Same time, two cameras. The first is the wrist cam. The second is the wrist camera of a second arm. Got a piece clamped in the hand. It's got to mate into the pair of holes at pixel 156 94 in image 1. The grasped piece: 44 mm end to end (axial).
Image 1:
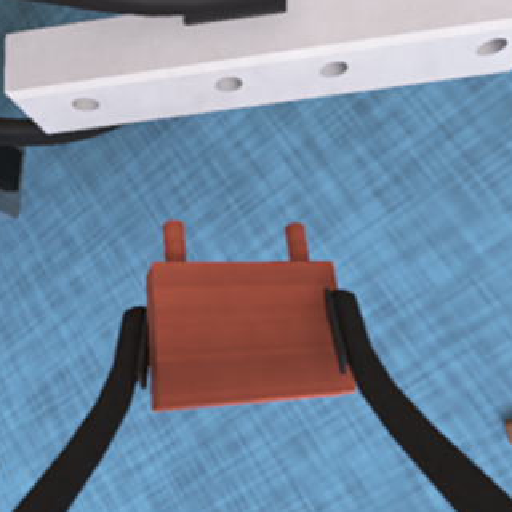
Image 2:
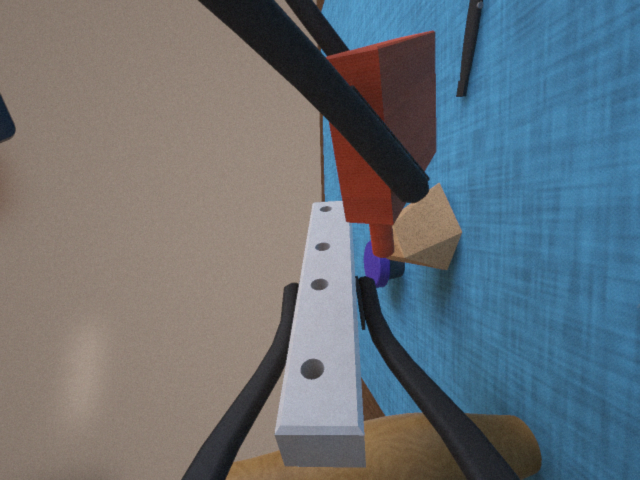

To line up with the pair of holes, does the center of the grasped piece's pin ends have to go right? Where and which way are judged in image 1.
no

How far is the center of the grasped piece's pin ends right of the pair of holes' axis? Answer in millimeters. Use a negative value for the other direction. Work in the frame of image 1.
17

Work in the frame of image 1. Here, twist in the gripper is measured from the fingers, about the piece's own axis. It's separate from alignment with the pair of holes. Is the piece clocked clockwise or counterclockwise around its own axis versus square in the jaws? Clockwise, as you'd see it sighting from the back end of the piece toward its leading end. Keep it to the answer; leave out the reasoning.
clockwise

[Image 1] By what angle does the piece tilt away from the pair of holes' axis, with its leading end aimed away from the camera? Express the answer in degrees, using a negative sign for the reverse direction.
5

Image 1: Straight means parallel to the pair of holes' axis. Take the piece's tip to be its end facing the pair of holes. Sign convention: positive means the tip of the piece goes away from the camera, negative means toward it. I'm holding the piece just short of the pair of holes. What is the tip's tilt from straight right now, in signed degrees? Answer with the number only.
5

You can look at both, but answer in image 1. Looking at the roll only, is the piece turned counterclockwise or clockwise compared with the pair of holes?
clockwise

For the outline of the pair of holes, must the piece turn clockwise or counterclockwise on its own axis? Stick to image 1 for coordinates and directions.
counterclockwise

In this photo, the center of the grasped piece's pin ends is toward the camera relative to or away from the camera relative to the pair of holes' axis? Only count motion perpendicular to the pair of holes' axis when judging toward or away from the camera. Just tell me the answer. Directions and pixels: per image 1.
away

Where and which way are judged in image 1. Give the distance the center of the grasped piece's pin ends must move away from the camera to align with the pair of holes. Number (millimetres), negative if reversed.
-24
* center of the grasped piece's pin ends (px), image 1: (235, 224)
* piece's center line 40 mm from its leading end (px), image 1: (253, 382)
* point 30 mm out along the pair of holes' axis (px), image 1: (163, 221)
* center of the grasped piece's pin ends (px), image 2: (401, 221)
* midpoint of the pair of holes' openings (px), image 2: (316, 320)
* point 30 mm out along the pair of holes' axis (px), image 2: (303, 234)
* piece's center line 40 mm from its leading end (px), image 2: (390, 63)
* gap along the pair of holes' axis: 25 mm
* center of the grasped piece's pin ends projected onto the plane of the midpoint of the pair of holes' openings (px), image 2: (399, 287)
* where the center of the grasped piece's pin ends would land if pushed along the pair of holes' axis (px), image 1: (227, 137)
